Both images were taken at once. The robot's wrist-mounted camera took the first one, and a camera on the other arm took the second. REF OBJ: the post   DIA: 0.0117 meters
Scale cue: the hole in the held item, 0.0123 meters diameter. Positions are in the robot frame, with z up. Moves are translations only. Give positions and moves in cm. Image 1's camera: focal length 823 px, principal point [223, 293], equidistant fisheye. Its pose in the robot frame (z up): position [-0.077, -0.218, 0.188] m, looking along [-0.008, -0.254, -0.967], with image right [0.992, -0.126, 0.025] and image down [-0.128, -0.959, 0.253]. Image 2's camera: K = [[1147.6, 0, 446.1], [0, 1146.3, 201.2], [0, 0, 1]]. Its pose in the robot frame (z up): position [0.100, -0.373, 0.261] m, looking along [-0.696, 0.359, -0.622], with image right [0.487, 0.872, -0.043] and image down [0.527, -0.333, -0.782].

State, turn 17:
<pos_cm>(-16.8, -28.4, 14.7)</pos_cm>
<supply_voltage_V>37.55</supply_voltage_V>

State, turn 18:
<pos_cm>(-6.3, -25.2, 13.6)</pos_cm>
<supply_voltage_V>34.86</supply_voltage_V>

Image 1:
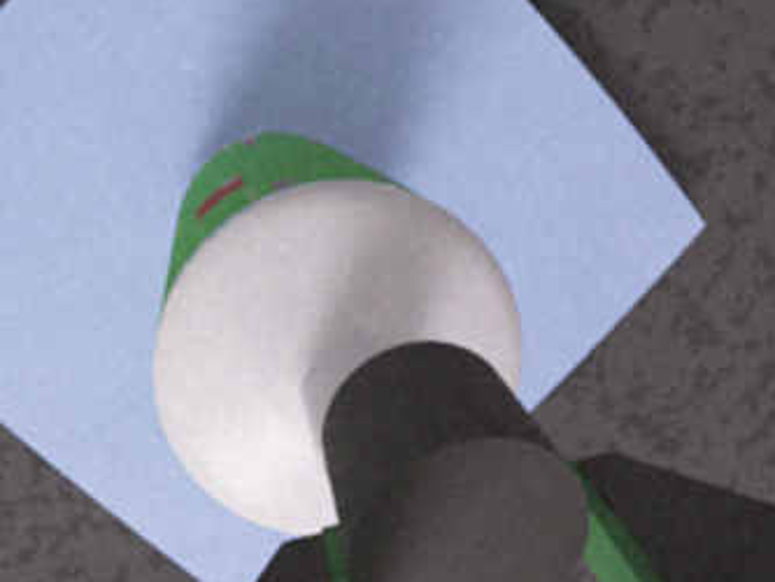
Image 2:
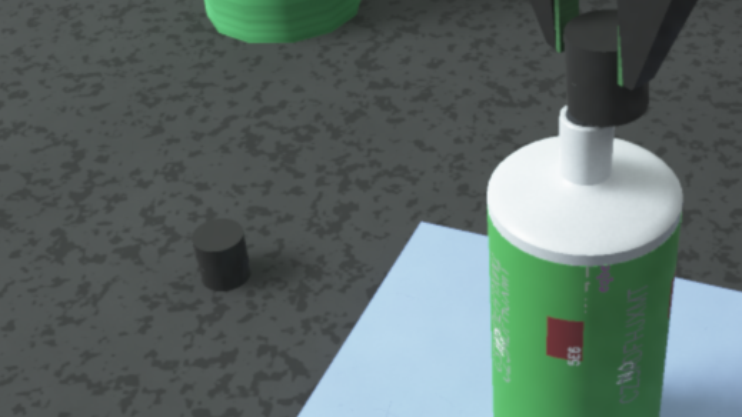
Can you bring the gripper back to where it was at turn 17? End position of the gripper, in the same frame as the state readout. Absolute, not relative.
(-16.8, -28.4, 14.7)
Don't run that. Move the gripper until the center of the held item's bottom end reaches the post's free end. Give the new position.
(-6.6, -25.5, 13.3)
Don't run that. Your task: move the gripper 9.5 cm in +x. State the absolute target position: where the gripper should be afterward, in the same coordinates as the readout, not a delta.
(3.2, -25.2, 13.6)
